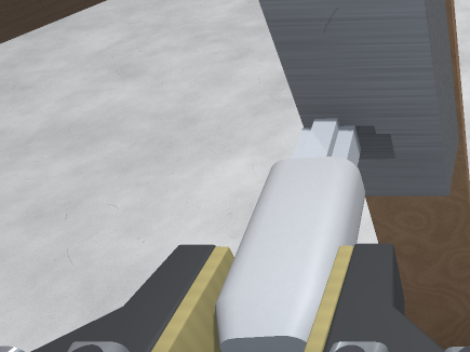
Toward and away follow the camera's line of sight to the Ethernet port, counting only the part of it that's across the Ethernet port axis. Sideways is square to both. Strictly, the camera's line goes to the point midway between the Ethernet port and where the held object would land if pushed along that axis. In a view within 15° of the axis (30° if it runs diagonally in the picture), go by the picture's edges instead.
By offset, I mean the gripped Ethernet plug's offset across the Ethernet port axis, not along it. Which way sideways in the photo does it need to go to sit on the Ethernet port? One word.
right
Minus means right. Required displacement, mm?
-7.8 mm
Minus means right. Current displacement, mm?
7.8 mm
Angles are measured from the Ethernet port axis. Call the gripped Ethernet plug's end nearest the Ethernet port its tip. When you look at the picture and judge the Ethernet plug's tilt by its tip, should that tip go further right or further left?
The tip should go further right.
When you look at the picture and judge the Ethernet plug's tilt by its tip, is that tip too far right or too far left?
The tip is too far left.
